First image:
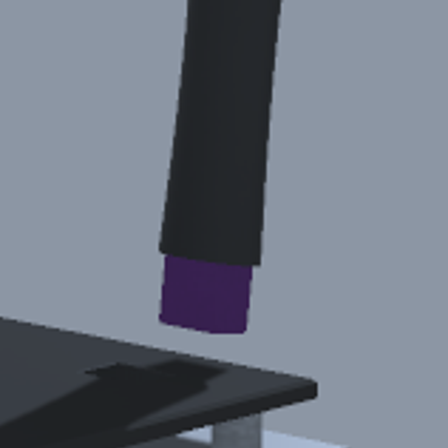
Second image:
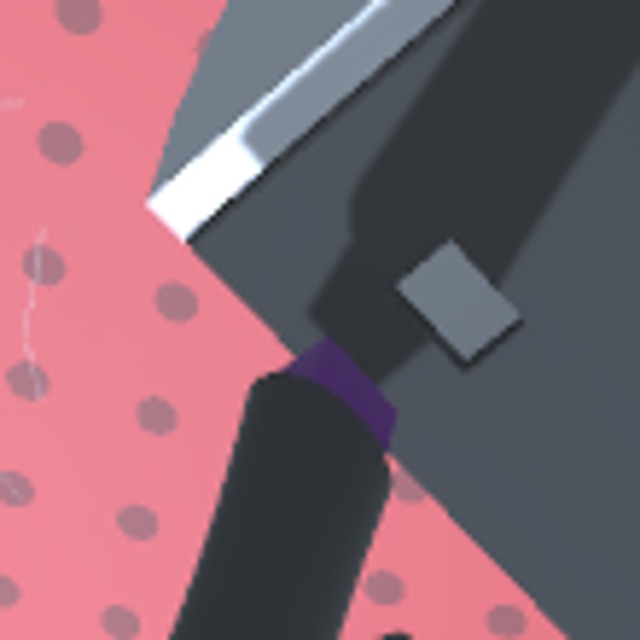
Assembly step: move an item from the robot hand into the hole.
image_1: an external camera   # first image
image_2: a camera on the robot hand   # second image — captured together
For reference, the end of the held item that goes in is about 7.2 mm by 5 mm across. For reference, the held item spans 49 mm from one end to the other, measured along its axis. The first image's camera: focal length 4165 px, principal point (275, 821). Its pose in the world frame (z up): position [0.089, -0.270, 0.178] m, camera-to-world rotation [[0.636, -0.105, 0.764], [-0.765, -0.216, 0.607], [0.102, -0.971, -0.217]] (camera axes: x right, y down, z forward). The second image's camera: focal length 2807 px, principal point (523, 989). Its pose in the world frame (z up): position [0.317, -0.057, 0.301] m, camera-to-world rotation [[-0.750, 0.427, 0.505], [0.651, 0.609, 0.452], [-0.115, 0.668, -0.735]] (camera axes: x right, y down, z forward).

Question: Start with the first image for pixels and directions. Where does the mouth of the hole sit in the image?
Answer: (126, 373)
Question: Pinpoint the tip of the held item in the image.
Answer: (202, 328)
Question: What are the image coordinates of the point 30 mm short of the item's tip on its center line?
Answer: (232, 19)
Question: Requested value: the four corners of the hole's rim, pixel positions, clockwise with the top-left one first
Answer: (77, 371), (115, 362), (174, 374), (136, 383)
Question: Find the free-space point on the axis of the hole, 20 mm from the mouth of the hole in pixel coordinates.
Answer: (126, 168)
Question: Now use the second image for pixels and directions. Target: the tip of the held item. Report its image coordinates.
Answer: (336, 390)
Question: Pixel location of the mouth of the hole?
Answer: (458, 307)
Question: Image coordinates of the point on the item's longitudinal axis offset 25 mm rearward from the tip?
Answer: (270, 598)
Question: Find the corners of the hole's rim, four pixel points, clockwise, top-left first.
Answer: (389, 291), (450, 241), (525, 324), (465, 372)
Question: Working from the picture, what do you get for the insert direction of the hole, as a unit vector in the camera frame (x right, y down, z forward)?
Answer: [0.01, -0.60, 0.80]
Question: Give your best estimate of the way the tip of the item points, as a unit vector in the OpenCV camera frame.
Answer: [0.11, -0.67, 0.74]
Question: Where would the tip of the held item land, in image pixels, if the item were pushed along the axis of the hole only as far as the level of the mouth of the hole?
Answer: (339, 369)
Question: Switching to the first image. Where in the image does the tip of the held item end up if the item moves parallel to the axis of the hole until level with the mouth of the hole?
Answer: (202, 361)
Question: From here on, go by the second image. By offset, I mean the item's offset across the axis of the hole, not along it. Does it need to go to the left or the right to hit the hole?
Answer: right
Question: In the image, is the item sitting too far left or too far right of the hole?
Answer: Left
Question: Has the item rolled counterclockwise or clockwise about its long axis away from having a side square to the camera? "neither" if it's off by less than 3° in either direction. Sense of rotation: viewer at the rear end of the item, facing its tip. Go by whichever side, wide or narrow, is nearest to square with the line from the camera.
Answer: Clockwise
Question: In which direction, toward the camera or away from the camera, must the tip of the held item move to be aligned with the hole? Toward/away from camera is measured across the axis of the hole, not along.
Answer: Toward
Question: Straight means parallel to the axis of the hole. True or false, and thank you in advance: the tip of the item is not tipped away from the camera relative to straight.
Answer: True
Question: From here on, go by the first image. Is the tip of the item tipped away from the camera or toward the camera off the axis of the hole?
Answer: Toward
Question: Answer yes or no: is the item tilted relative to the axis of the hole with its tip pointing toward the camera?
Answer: Yes
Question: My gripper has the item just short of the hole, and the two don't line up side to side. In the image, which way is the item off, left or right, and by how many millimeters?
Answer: Right, 7.5 mm
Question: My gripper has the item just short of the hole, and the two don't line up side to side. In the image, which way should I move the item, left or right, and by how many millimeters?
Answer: Left, 7.5 mm
